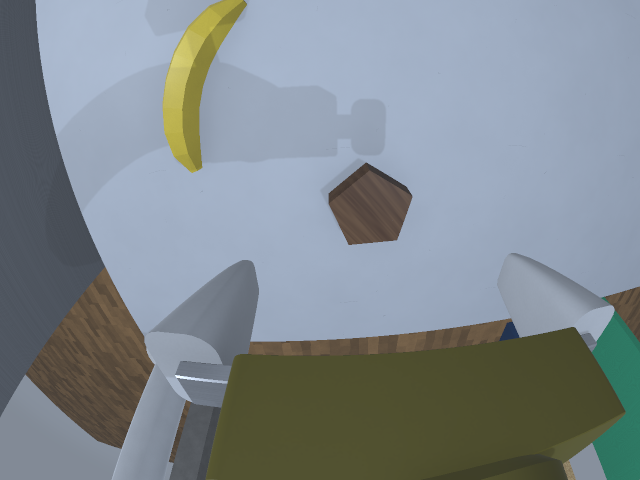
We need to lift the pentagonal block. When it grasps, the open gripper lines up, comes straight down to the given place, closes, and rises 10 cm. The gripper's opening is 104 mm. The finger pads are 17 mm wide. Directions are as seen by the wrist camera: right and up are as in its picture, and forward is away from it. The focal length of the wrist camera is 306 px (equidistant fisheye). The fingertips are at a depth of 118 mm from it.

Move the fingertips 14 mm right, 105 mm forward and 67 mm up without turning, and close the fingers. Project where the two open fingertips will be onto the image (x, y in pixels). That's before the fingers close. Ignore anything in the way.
[305, 170] and [439, 170]

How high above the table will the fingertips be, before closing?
6 mm

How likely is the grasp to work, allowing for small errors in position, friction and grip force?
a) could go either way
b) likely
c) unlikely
c

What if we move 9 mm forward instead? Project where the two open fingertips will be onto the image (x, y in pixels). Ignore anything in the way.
[261, 275] and [490, 268]

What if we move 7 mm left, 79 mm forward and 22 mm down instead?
[271, 296] and [426, 292]
